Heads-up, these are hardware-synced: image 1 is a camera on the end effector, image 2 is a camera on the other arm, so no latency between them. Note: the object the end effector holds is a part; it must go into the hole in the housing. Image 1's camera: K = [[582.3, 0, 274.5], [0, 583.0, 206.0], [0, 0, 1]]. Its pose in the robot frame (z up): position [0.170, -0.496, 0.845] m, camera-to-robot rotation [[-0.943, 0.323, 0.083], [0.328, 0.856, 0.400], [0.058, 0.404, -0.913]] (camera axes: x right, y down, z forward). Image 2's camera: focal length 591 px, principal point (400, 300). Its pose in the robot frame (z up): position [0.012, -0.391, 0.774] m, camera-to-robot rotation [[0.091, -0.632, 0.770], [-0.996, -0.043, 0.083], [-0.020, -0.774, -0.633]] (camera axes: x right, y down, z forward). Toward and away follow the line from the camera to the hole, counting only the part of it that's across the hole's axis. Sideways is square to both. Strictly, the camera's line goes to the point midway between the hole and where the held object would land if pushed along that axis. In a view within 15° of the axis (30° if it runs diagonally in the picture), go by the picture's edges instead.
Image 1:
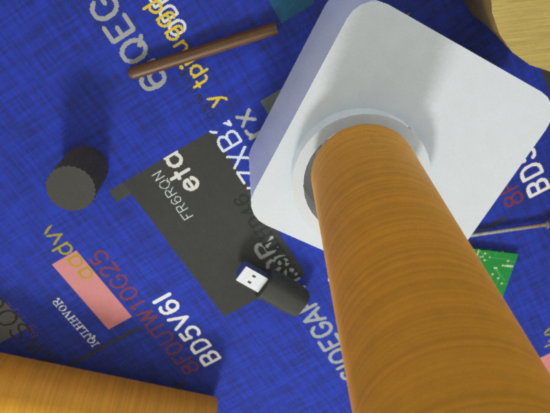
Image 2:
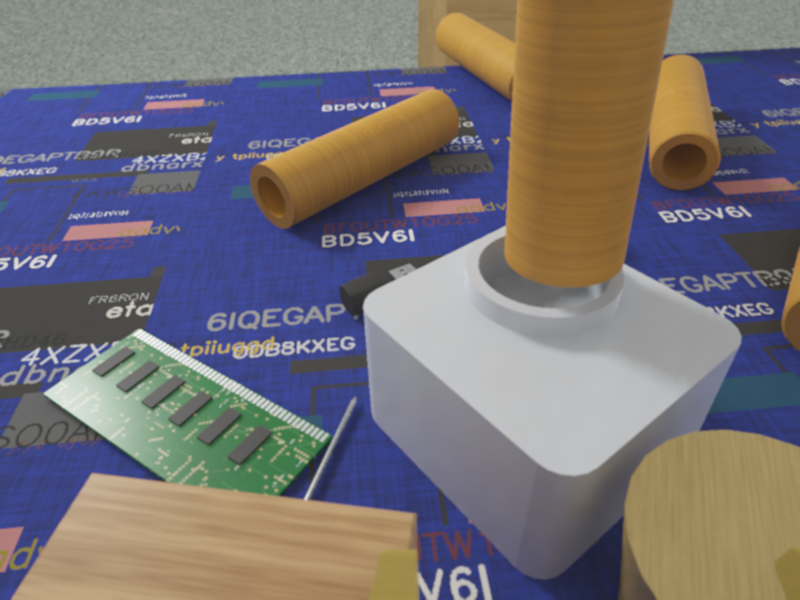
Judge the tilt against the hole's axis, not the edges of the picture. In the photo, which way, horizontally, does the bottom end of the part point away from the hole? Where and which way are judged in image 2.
Right
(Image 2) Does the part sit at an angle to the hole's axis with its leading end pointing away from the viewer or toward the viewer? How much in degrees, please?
Toward, 2.7°
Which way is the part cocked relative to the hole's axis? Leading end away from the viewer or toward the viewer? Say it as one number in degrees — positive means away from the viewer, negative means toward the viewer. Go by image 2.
-2.7
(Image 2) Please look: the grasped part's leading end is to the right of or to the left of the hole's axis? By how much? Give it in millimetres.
Right, 4.9 mm
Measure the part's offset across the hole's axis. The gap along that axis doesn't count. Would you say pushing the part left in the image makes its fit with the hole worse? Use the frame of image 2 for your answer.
No
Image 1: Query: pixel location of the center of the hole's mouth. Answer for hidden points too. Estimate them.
(361, 182)
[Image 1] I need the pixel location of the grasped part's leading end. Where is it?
(363, 174)
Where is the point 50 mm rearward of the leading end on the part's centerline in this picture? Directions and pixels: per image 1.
(396, 260)
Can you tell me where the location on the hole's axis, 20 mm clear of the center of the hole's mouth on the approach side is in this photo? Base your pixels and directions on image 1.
(374, 207)
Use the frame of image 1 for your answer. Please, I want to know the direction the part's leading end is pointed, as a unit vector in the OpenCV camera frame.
[-0.02, -0.46, 0.89]
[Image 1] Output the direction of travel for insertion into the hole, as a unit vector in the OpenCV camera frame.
[-0.06, -0.40, 0.91]
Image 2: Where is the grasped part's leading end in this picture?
(563, 254)
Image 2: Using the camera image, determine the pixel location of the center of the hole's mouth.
(543, 266)
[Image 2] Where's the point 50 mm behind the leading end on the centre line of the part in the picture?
(584, 75)
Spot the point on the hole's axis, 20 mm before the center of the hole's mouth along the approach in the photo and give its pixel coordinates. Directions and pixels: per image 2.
(553, 207)
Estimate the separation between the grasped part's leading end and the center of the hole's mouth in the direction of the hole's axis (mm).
5.2 mm
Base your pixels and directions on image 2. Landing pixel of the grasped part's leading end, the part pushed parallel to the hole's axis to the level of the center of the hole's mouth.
(560, 269)
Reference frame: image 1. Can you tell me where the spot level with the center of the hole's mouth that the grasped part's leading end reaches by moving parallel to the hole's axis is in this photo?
(360, 168)
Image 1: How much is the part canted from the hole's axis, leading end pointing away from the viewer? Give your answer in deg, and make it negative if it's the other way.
-2.0
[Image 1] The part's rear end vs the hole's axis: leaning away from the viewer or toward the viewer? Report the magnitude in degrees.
Away, 2.0°
